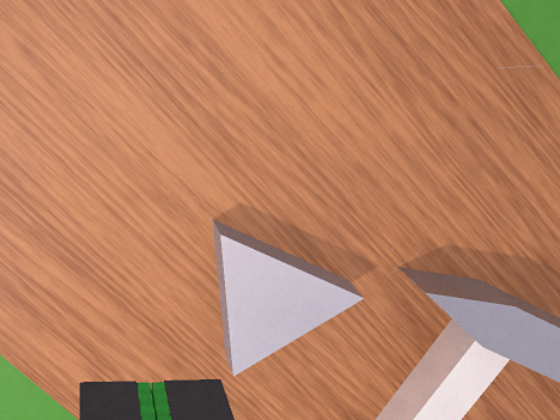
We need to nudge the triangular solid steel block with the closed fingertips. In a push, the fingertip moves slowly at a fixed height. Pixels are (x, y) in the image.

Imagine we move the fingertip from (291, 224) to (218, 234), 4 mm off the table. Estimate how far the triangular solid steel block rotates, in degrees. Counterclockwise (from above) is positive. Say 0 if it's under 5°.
19
